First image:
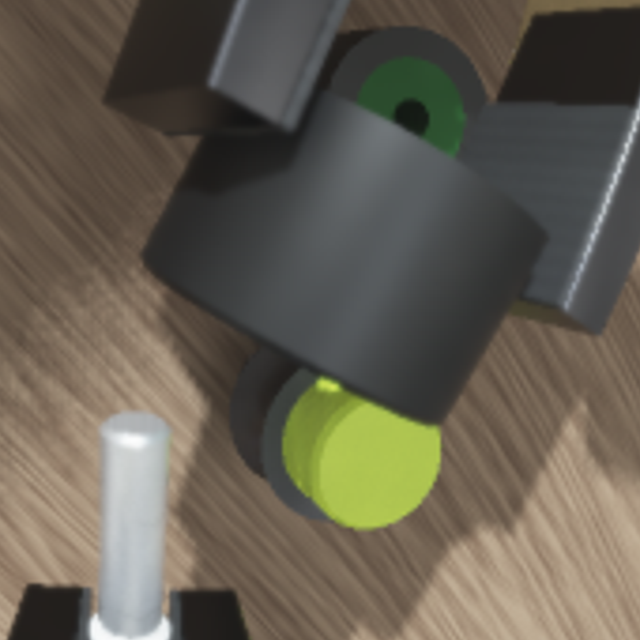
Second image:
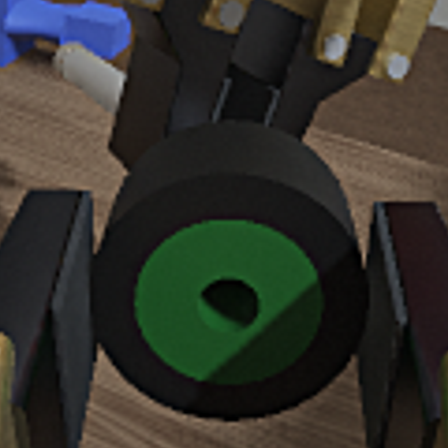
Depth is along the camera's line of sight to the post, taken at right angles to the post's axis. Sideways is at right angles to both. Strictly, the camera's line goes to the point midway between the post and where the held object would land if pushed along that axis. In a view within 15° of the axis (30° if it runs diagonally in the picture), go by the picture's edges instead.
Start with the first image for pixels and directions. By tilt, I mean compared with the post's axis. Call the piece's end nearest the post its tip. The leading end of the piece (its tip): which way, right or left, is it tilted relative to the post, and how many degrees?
Left, 24°
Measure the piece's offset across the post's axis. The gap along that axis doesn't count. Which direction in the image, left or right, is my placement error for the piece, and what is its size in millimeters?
Right, 14.9 mm
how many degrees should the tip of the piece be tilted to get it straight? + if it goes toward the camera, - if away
-12°
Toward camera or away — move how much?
2.9 mm toward the camera.
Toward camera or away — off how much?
2.9 mm away from the camera.
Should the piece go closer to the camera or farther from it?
Closer
